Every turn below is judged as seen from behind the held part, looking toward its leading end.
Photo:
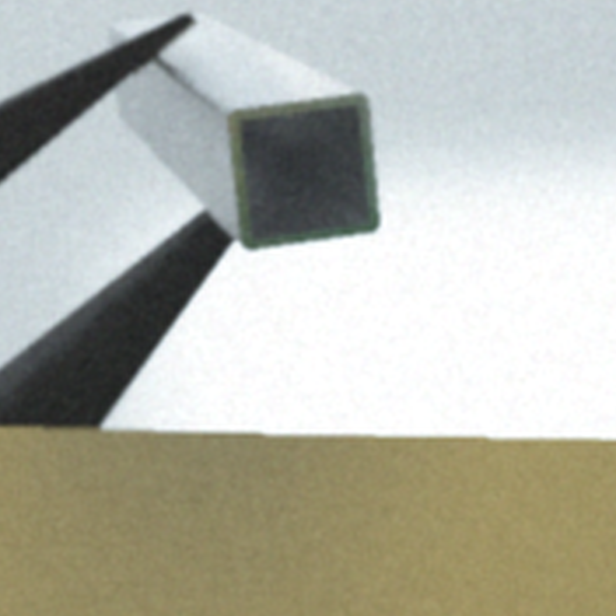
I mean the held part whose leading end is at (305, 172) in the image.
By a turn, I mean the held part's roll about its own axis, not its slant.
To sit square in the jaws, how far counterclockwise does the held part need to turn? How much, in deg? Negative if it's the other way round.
-31.6
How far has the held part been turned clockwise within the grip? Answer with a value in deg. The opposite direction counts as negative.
-31.6
